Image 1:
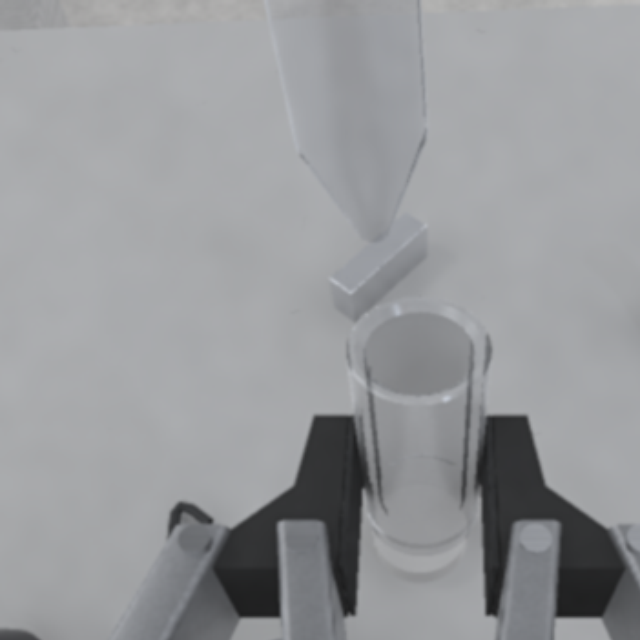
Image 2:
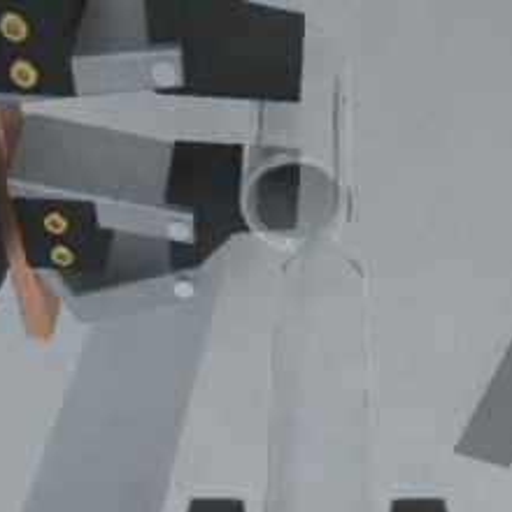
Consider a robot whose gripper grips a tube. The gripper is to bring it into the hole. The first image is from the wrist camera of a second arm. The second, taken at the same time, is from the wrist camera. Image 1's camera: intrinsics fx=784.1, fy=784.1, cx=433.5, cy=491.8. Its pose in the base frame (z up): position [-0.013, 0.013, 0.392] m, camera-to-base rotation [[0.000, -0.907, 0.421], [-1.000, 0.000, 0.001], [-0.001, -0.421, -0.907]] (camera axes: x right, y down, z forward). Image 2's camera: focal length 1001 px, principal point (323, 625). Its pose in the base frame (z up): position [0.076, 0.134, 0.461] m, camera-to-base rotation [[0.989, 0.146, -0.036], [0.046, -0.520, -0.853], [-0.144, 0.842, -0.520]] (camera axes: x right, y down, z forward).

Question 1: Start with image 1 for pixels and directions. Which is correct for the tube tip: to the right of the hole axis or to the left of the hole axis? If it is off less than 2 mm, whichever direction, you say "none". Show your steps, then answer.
Tip at (374, 232), hole at (419, 346)
Gap along the axis ≈ 16.0 mm
Pushed straight in, it lands at (381, 322)
Its miss has a component of 36.3 px to the left
Scale that way ≈ 6.94 px/mm
Offset = 36.3 / 6.94 = 5.2 mm
So: left
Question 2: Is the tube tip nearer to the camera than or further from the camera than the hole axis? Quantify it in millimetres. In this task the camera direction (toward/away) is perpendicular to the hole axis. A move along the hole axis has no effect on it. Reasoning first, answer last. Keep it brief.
Image 1: tip at (374, 232), hole at (419, 346)
Image 2: tip at (321, 238), hole at (295, 206)
Let g be the gap along the axis, d the offset away from image 1's camera, and s the offset to the right in image 1
s ≈ -5.2 mm
In image 1 it looks 14.5 mm out along the axis: 0.69 g + 0.73 d + 0.02 s = 14.5
In image 2 it looks 4.6 mm across the axis (right is positive): 1.0 d + 0.07 s = 4.6
Solving: g = 15.9 mm, d = 5.0 mm
So: 5.0 mm further
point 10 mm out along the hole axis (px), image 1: (417, 293)
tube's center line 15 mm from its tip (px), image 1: (359, 123)
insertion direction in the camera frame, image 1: [0.00, 0.54, 0.84]
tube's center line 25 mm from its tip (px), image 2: (320, 333)
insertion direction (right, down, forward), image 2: [0.01, -0.85, 0.52]
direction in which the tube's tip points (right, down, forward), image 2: [0.01, -0.83, 0.56]
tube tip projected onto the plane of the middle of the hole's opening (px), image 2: (322, 180)
